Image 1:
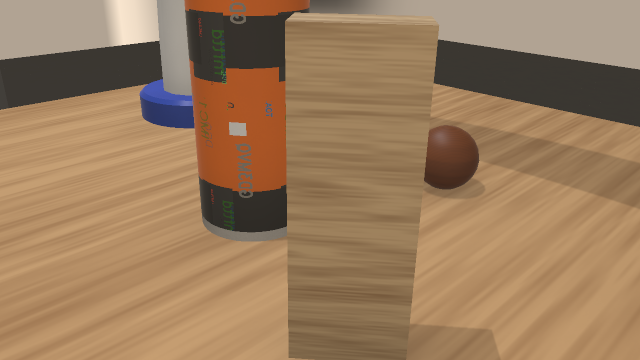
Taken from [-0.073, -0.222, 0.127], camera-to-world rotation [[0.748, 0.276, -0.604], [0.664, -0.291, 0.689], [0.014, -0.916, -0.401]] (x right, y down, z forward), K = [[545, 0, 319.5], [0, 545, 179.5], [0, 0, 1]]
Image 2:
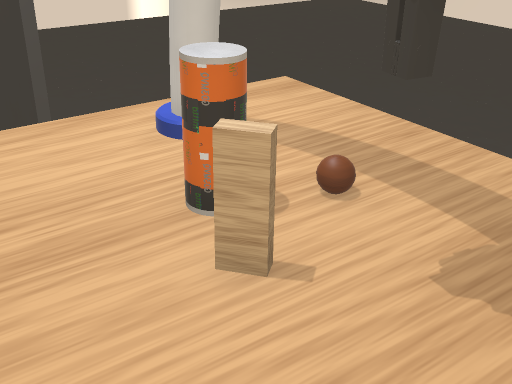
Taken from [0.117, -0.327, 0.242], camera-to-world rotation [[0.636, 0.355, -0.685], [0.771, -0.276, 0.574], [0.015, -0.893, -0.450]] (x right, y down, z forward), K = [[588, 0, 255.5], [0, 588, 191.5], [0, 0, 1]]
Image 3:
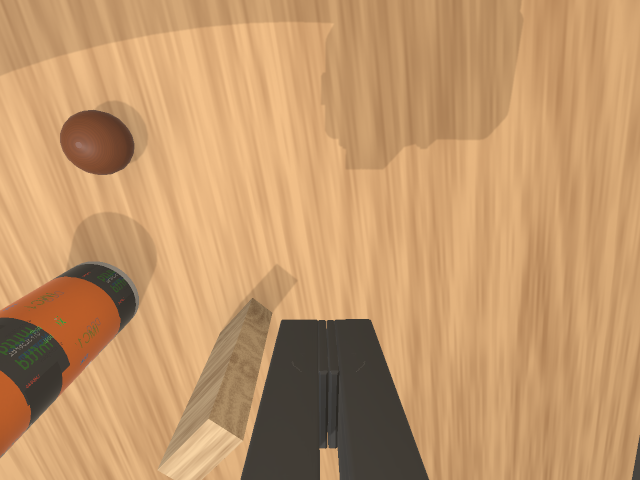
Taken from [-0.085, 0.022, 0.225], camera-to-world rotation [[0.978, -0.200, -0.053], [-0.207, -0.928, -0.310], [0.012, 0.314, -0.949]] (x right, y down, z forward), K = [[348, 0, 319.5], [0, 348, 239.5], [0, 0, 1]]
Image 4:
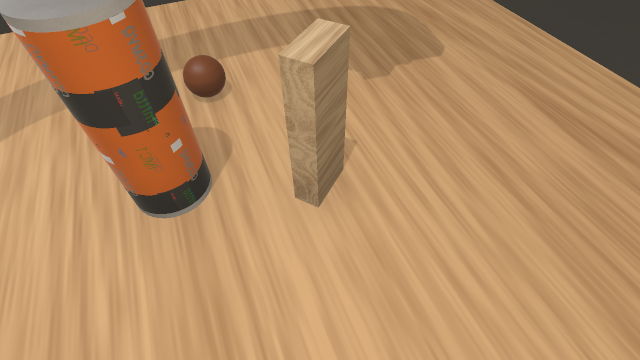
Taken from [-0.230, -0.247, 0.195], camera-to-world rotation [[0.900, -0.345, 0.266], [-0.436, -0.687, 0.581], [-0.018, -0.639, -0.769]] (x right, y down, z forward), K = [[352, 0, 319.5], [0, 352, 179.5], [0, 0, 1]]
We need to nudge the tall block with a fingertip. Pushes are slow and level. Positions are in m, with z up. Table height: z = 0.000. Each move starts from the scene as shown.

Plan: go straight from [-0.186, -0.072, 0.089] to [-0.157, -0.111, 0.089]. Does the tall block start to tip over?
Yes

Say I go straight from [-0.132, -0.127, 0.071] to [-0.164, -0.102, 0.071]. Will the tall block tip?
Yes.
